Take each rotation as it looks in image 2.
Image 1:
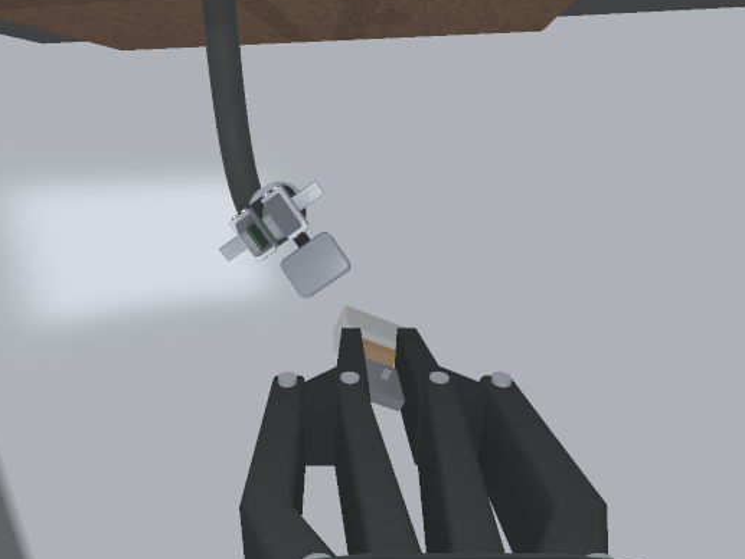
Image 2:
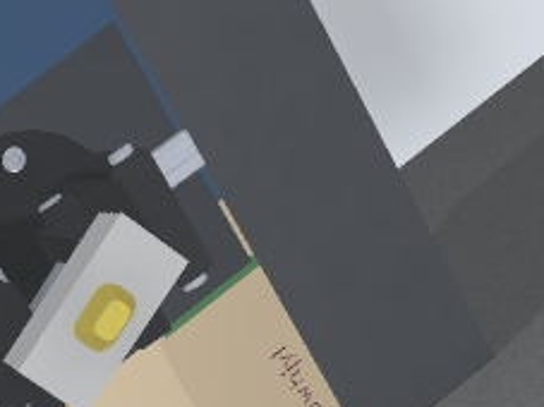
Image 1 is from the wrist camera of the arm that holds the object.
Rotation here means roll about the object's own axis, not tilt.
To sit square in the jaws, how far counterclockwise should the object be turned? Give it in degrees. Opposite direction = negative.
-22.2
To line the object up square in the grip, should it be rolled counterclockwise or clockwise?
Clockwise
